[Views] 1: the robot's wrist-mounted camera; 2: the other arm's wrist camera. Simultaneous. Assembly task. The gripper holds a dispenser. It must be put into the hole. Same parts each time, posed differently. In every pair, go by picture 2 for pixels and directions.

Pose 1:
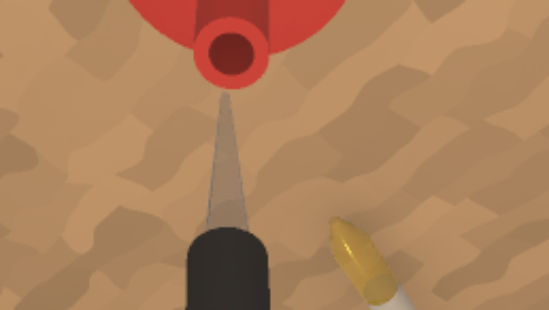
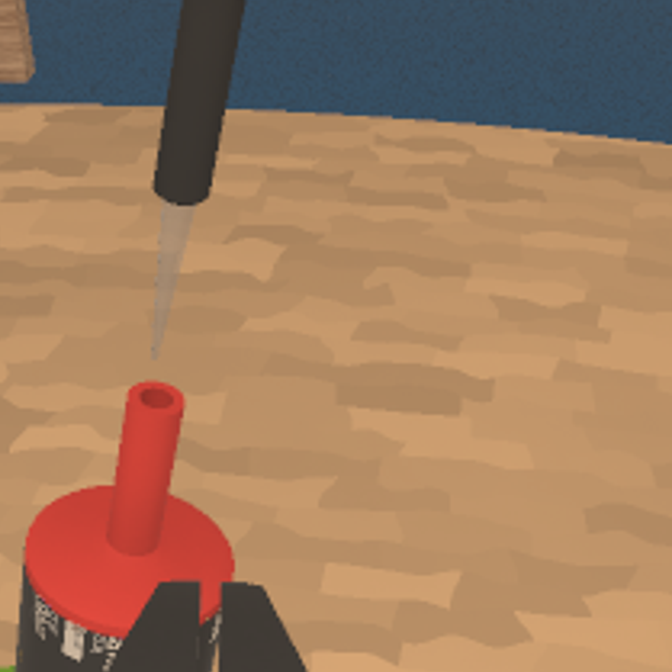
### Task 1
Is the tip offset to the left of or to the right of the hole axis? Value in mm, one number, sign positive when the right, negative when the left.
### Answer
-2
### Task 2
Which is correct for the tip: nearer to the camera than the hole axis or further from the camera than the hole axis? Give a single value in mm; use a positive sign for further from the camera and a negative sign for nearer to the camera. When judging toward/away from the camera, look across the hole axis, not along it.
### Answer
0
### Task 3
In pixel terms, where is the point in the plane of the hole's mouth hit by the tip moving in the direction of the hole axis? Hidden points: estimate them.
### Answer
[147, 397]

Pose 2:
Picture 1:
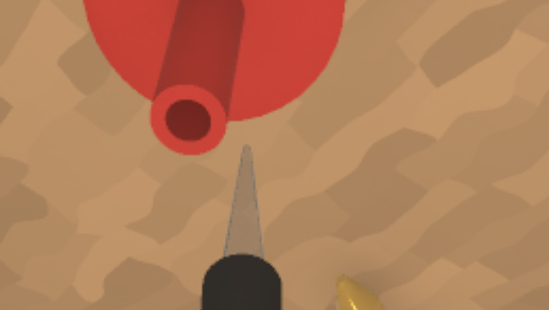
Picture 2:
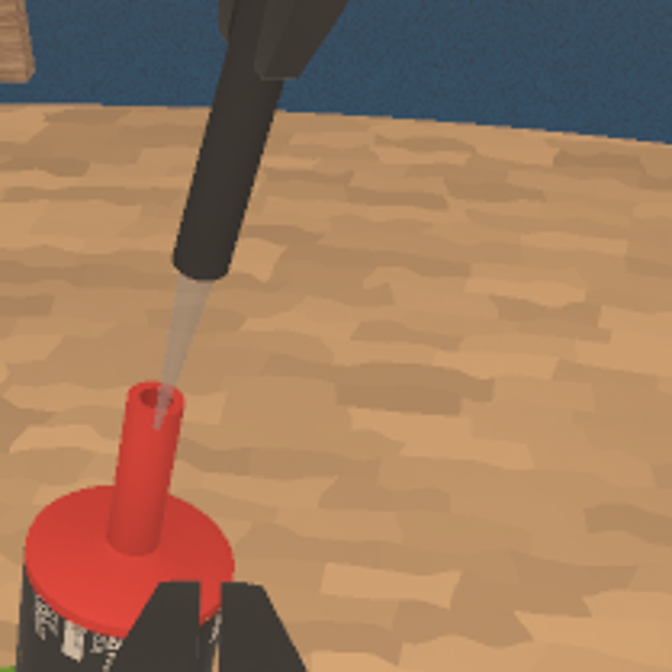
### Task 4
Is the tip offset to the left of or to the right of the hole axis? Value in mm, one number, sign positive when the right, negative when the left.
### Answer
+1
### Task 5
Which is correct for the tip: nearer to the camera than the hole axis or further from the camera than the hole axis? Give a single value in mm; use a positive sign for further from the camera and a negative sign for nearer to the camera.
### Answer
-10
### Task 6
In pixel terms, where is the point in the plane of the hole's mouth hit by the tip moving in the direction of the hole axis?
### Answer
[156, 427]

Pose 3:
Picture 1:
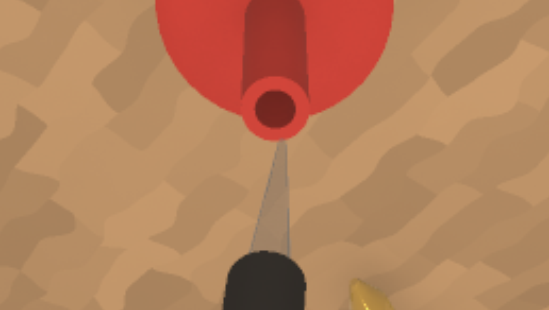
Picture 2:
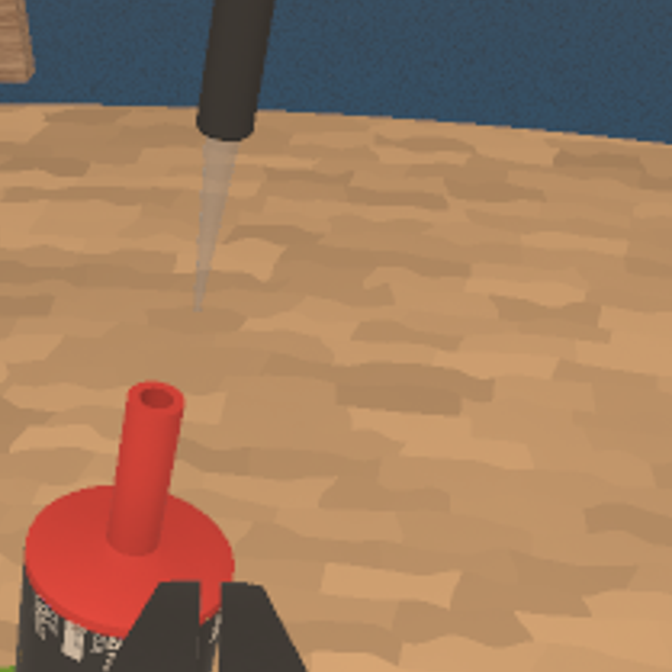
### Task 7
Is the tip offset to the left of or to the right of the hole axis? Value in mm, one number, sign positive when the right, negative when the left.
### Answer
+5
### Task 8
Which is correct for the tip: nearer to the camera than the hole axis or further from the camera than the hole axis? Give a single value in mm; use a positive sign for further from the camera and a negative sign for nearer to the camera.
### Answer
+2
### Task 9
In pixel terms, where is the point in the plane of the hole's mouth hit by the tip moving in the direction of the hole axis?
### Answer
[180, 397]

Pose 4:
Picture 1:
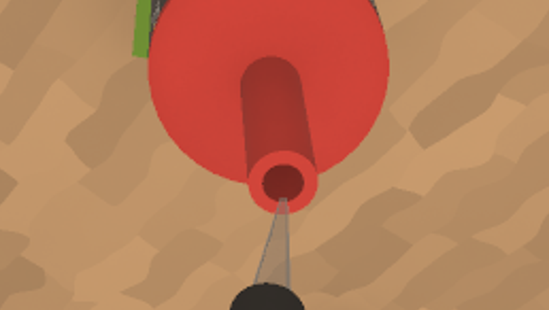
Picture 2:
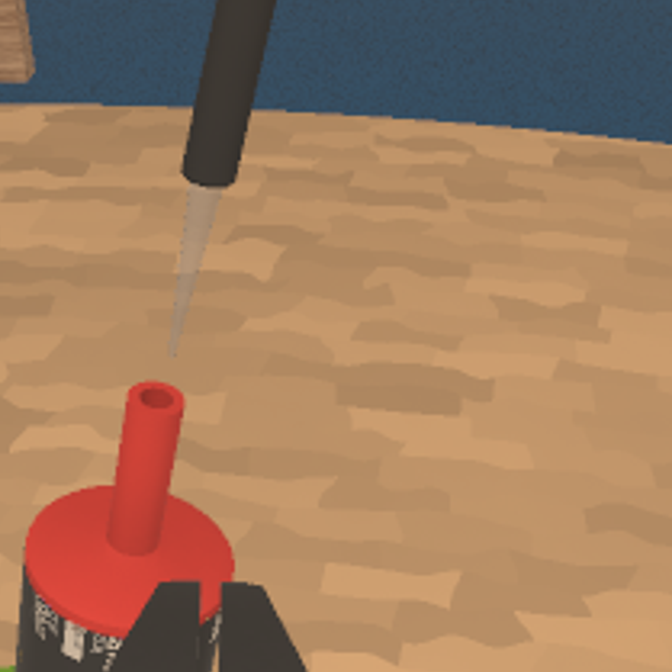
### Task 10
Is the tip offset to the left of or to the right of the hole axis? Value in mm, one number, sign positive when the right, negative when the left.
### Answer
+1
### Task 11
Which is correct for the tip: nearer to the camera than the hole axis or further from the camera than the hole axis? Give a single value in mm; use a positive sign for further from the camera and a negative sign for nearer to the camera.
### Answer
+2
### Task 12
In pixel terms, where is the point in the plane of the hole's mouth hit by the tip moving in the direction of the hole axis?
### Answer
[164, 395]
